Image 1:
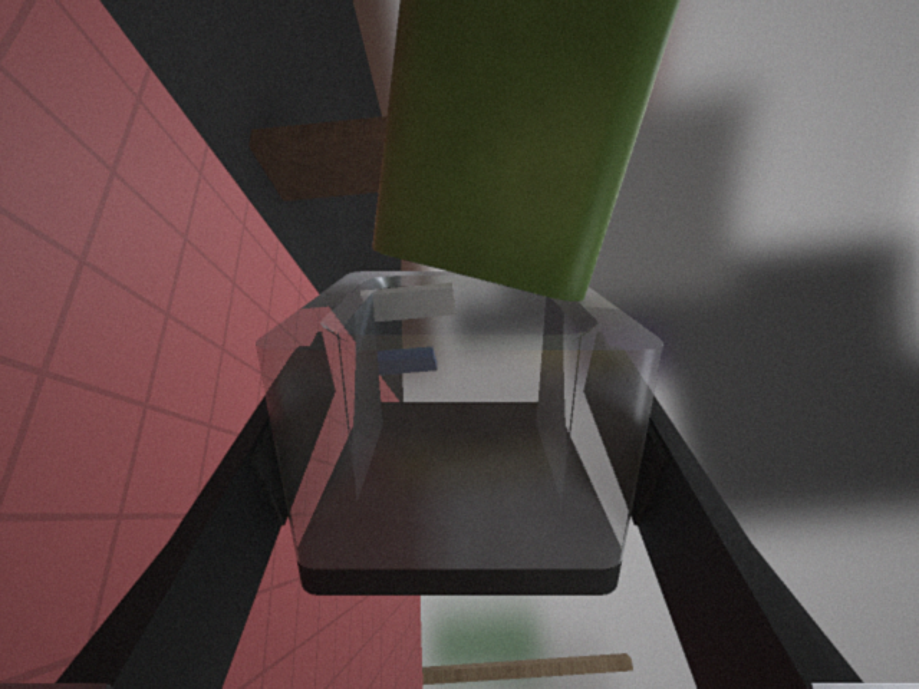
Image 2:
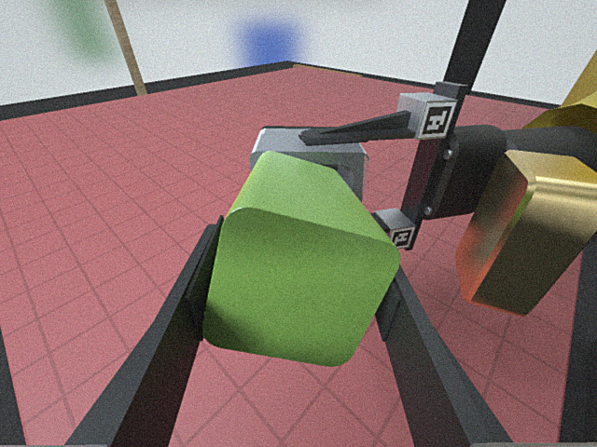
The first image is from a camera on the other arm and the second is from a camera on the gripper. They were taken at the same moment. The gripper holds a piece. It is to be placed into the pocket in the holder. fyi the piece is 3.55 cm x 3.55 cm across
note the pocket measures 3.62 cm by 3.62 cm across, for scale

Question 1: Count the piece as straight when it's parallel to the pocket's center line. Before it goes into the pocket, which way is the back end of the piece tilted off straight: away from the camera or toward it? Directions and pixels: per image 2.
The back end is tilted 11° toward the camera.
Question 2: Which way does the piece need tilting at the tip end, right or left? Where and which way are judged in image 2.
Right
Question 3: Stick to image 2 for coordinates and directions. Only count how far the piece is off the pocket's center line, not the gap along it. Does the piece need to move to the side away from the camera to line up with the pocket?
Yes
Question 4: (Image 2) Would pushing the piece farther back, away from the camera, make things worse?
No
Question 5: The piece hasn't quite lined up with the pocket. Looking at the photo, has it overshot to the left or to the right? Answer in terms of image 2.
It has overshot to the left.
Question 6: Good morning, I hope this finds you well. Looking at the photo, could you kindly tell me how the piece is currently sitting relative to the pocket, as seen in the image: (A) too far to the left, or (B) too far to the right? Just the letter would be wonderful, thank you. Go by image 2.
A
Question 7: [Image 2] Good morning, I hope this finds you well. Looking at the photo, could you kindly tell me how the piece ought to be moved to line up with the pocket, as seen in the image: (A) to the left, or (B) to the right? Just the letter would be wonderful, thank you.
B
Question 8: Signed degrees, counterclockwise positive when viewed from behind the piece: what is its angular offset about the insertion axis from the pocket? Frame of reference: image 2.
-16
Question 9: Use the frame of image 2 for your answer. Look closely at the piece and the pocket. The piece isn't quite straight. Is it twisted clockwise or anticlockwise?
clockwise
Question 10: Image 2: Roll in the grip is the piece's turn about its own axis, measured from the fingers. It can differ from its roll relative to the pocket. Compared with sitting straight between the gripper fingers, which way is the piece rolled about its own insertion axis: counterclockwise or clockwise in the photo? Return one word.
clockwise
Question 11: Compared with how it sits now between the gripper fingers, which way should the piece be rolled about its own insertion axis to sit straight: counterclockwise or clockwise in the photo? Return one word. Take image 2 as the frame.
counterclockwise
